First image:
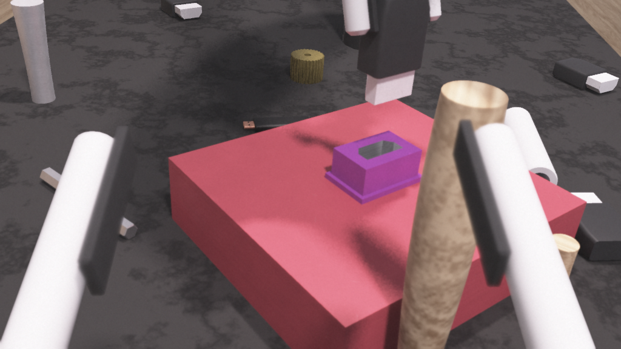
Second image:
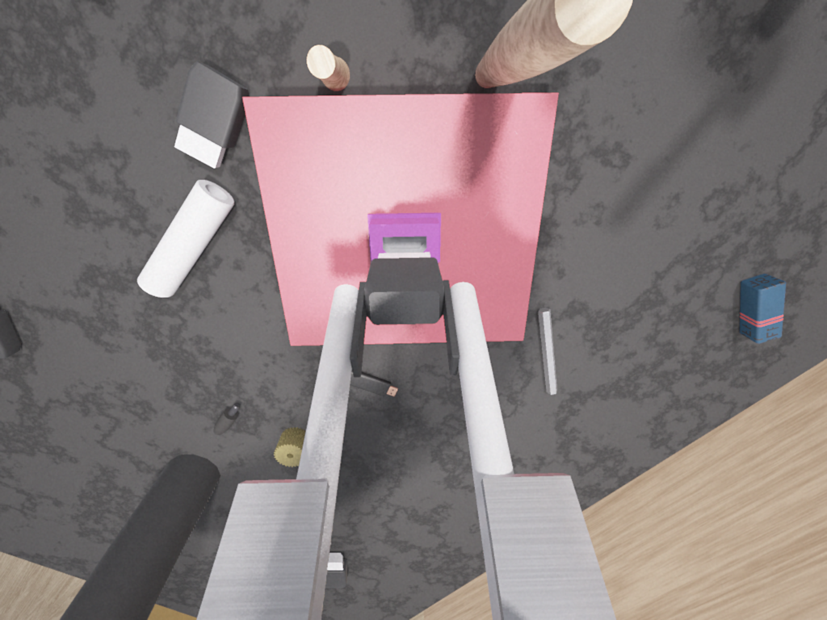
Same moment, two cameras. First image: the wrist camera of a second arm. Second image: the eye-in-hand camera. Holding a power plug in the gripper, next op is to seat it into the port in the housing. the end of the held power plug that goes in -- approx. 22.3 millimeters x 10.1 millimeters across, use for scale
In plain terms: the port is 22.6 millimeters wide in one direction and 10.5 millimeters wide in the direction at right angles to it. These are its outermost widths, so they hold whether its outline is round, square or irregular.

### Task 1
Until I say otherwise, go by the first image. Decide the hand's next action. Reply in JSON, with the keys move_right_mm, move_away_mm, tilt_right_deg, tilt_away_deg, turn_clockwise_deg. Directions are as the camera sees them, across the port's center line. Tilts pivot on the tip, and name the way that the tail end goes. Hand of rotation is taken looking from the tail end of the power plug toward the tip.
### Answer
{"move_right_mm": -0.1, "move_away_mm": 0.0, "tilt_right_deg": 0, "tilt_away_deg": 0, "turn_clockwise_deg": 0}
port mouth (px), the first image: [378, 148]
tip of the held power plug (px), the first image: [385, 96]
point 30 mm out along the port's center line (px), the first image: [386, 90]
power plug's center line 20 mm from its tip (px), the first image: [391, 53]
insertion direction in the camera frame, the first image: [-0.06, 0.85, 0.52]
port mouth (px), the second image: [404, 246]
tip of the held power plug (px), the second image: [404, 263]
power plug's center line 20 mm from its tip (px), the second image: [404, 280]
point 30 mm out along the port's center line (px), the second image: [404, 265]
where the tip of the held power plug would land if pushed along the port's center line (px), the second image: [404, 246]
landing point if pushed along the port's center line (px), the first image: [378, 148]
